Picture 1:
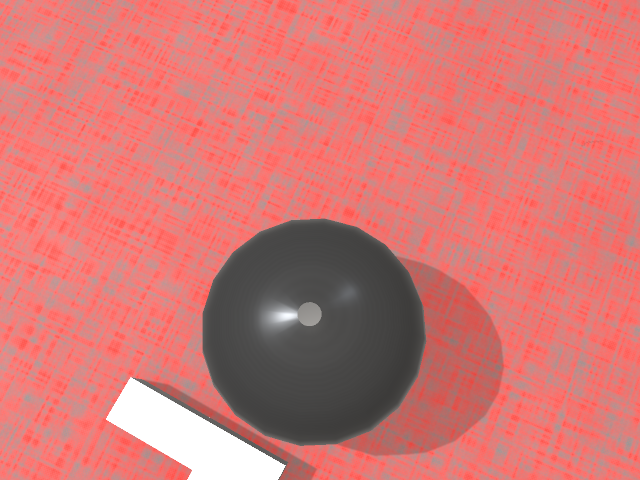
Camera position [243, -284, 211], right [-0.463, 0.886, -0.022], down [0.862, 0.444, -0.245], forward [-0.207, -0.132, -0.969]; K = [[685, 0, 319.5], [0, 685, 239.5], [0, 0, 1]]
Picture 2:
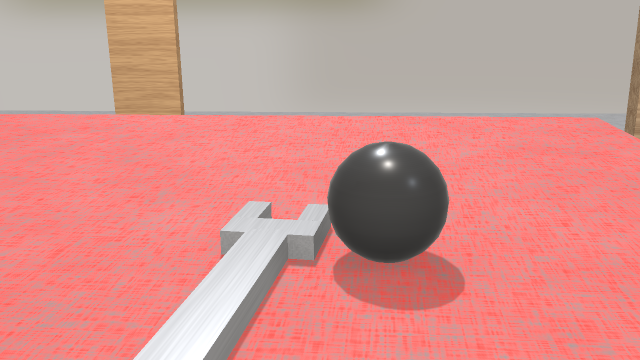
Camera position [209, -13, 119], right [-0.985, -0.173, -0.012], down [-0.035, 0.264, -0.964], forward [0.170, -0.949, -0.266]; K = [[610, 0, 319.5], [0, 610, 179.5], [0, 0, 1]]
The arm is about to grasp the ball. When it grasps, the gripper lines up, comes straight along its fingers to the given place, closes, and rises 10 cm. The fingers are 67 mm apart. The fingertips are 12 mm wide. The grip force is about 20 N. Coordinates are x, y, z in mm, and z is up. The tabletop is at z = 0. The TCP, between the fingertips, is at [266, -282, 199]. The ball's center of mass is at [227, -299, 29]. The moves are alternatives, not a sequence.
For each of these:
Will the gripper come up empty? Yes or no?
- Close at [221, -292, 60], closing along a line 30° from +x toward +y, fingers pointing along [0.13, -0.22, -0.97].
Yes
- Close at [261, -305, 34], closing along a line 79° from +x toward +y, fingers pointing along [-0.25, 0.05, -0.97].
Yes
